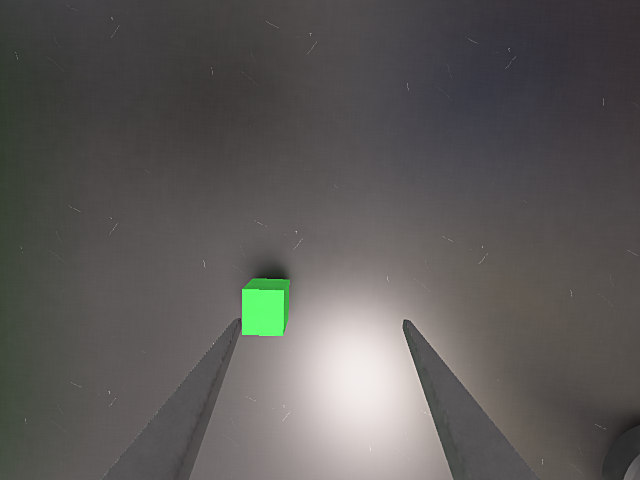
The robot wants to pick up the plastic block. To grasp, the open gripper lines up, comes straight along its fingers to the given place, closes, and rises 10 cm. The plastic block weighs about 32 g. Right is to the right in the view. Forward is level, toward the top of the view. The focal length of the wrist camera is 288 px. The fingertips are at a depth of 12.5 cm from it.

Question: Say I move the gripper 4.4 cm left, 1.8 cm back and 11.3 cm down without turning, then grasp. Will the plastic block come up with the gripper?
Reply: Yes.

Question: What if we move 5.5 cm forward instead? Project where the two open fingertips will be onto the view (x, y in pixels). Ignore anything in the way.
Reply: (237, 194) and (406, 195)

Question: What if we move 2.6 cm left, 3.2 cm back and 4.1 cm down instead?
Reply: (218, 347) and (337, 348)
